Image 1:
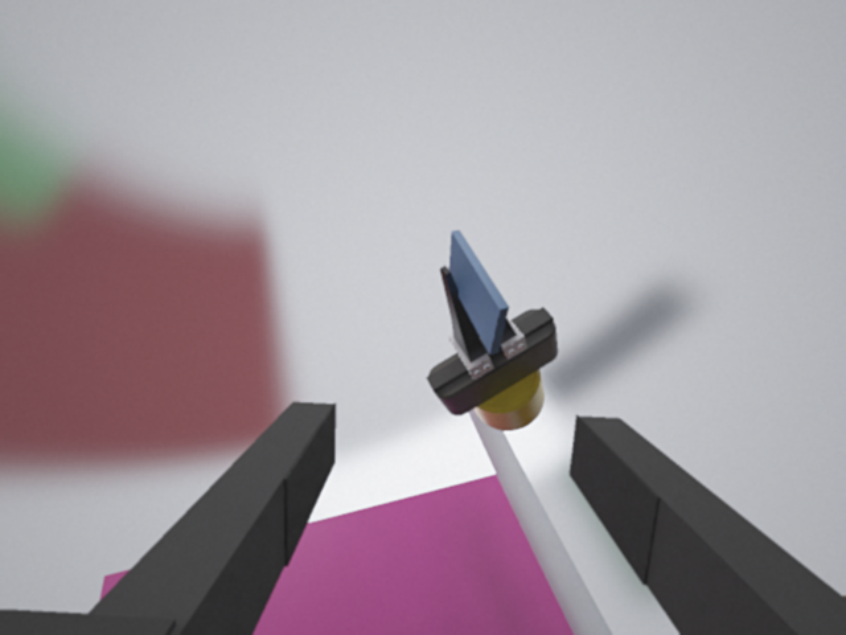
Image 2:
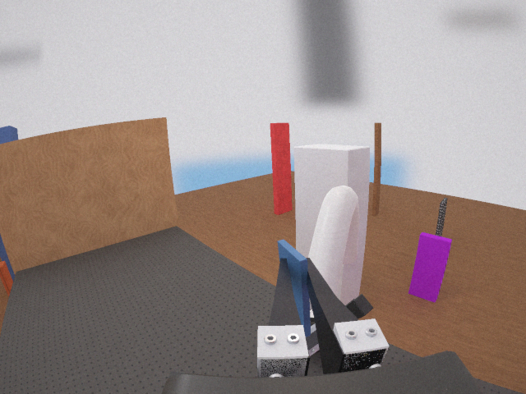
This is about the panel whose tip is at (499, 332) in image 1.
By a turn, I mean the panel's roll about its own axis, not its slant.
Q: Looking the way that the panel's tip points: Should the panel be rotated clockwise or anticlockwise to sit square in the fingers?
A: Clockwise
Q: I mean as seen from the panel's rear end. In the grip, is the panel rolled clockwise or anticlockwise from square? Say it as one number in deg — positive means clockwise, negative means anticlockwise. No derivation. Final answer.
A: -20
